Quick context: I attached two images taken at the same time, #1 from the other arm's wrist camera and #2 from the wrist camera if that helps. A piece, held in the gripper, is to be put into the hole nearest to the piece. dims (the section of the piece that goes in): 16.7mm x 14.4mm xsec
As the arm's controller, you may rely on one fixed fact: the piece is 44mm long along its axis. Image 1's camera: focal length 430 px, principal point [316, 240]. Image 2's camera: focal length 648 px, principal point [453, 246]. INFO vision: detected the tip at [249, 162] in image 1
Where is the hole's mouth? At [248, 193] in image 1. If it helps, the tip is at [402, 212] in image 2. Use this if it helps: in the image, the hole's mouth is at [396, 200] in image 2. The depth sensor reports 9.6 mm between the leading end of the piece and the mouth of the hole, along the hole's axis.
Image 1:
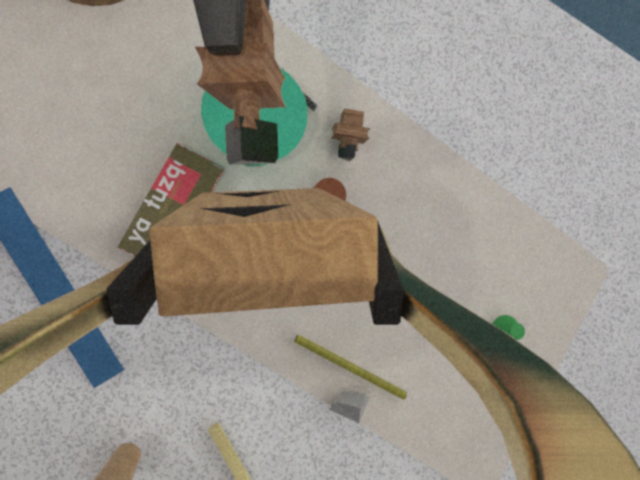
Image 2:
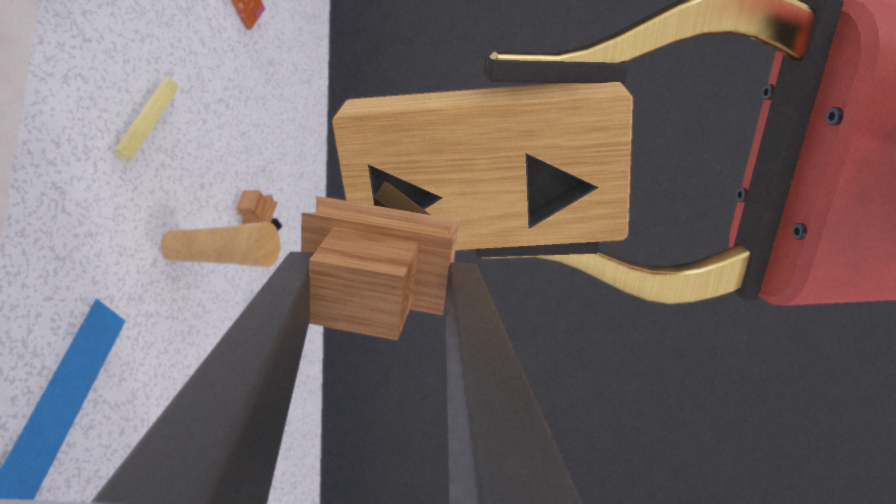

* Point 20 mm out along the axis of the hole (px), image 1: [244, 128]
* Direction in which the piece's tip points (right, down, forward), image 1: [0.03, 1.00, 0.09]
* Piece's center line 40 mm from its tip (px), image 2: [360, 290]
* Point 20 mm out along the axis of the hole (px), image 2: [386, 232]
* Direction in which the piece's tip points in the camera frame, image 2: [0.14, -0.44, 0.89]
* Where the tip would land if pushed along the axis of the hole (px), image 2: [406, 197]
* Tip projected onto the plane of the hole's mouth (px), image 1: [251, 194]

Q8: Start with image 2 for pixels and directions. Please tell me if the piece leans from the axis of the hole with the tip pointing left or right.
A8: Right

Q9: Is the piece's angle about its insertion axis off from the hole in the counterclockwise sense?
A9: No.

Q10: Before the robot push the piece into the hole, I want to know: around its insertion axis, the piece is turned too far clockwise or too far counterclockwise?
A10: Too far clockwise

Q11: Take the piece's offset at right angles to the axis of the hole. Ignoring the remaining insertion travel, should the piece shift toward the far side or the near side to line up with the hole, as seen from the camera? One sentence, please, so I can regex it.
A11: It should shift toward the far side.

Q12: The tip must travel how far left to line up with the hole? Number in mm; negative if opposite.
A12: 2.2

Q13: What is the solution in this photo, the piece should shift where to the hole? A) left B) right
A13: A
